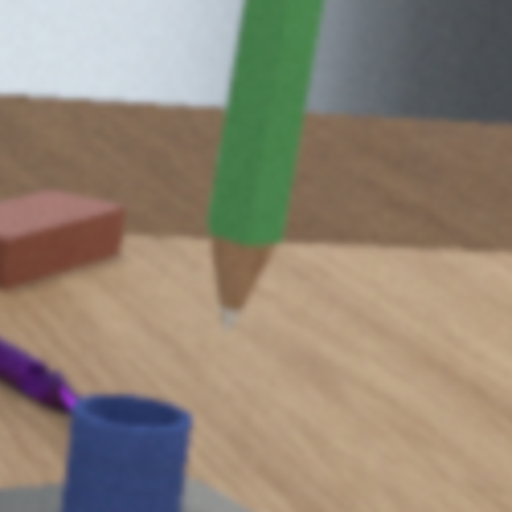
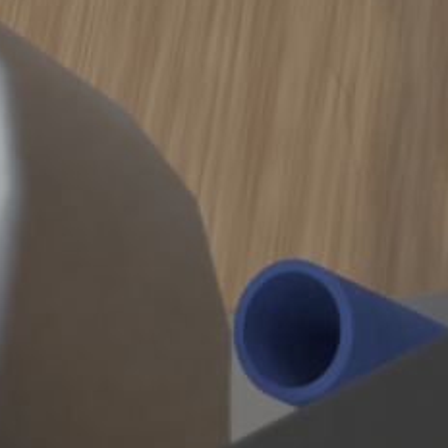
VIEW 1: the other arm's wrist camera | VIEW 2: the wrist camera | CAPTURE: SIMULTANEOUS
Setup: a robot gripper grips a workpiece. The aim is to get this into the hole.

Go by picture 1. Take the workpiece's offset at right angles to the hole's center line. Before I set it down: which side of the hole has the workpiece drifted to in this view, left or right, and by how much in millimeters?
Right, 9.3 millimeters
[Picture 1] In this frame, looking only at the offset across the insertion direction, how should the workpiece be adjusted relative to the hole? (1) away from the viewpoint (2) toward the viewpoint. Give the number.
1
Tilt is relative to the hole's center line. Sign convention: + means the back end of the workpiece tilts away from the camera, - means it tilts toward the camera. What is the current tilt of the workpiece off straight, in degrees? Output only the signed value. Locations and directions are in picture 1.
-7
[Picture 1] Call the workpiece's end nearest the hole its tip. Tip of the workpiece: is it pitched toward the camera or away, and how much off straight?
Away, 7°
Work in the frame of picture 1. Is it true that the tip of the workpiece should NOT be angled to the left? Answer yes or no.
yes
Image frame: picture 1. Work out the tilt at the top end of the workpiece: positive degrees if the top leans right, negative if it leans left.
+2°
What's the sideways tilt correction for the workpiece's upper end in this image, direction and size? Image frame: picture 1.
Left, 2°
